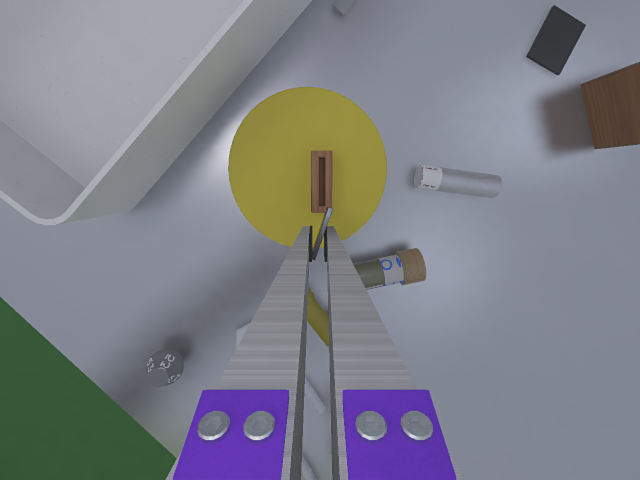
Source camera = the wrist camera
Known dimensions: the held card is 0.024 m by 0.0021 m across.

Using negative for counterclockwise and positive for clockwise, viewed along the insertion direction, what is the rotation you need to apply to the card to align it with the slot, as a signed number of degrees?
-19°

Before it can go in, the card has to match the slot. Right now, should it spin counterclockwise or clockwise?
counterclockwise

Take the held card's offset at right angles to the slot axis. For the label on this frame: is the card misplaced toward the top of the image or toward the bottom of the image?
Bottom

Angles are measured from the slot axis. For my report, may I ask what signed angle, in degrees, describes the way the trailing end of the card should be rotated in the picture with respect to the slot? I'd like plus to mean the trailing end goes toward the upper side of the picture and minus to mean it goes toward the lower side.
-4°

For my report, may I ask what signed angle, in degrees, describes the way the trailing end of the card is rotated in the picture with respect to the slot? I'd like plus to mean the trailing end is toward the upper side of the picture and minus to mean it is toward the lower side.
+4°

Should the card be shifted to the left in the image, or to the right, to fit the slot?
It should be shifted to the right.

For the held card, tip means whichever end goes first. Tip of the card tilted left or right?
Right

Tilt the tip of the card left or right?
Left

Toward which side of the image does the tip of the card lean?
Right

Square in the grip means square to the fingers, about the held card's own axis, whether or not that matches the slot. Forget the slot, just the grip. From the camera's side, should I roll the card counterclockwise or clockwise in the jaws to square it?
counterclockwise

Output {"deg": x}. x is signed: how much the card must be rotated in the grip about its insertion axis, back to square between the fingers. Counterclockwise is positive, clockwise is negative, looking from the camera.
{"deg": 19}

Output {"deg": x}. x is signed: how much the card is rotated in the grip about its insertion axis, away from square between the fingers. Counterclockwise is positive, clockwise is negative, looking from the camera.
{"deg": -19}
